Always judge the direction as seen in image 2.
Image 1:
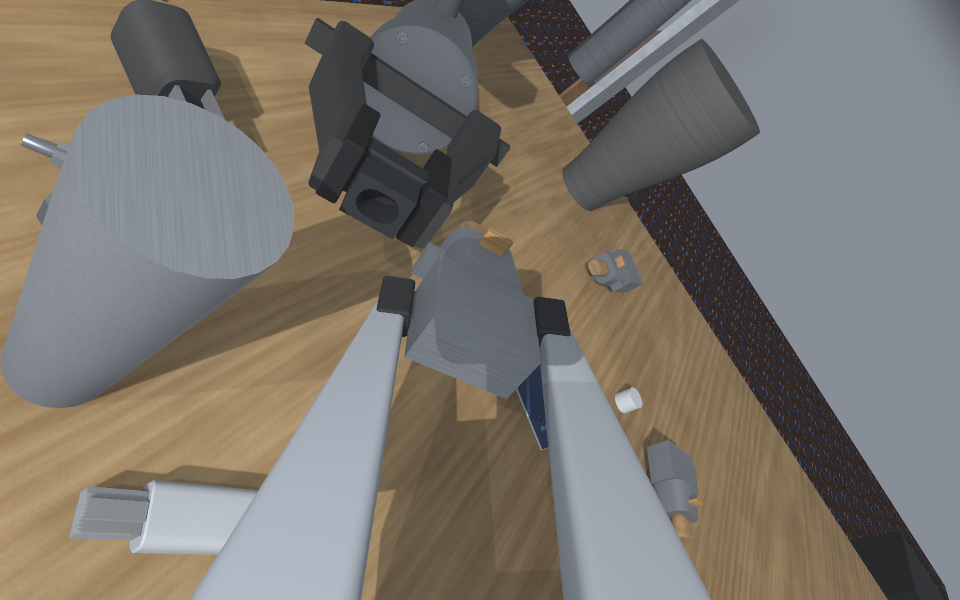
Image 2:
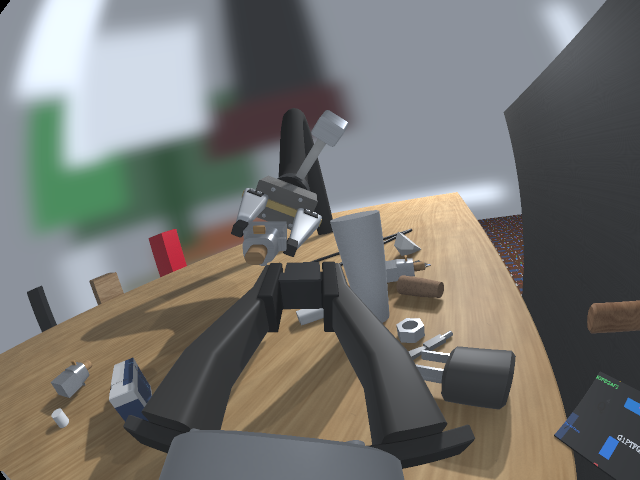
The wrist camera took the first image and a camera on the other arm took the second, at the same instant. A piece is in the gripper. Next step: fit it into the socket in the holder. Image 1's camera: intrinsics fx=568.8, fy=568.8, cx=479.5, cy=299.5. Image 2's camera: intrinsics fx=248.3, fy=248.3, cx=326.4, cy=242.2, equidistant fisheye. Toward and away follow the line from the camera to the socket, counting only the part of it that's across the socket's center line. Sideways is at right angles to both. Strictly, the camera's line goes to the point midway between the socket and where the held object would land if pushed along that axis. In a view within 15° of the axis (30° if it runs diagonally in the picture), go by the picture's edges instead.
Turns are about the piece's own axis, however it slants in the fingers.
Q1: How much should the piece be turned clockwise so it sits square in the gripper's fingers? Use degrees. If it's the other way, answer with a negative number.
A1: 21
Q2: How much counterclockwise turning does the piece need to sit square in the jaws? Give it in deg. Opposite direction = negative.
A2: -21
